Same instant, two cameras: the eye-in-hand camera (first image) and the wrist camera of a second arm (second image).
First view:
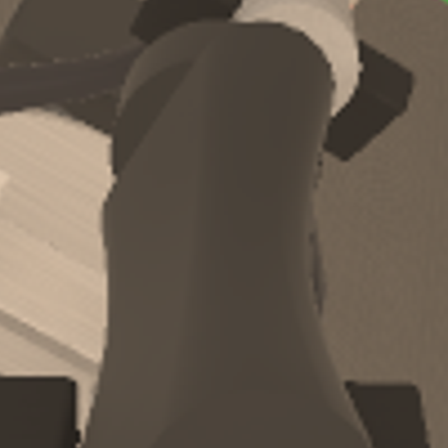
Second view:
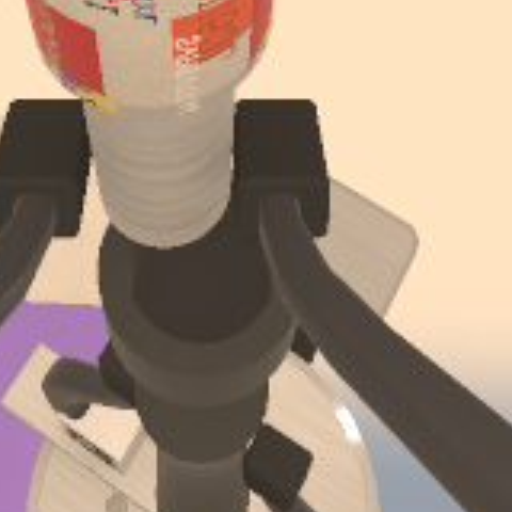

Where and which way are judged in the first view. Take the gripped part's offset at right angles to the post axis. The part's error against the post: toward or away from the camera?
Away
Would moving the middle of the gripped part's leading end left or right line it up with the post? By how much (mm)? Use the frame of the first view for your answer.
Right, 9.0 mm
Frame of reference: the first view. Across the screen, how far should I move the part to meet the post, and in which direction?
9.0 mm to the right
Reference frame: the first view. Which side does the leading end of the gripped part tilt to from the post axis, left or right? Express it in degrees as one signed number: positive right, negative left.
0.0
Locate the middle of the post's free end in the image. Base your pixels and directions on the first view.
[293, 66]
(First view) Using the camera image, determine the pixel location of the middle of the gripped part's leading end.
[219, 112]
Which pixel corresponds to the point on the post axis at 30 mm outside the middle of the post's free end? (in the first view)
[298, 167]
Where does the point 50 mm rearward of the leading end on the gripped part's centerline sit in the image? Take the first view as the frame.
[203, 316]
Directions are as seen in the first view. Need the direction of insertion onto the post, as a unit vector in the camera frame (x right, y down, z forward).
[0.01, -0.33, 0.94]
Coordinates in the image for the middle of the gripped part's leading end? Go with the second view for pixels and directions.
[201, 264]
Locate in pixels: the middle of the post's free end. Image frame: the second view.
[165, 181]
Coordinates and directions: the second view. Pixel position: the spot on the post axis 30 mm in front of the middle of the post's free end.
[171, 265]
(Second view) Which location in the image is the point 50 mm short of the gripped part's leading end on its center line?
[202, 376]
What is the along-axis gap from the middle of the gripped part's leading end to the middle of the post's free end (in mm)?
0.1 mm
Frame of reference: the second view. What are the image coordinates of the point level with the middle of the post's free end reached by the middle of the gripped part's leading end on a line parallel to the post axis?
[201, 263]
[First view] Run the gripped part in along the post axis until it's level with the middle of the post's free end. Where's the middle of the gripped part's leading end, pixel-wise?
[219, 111]
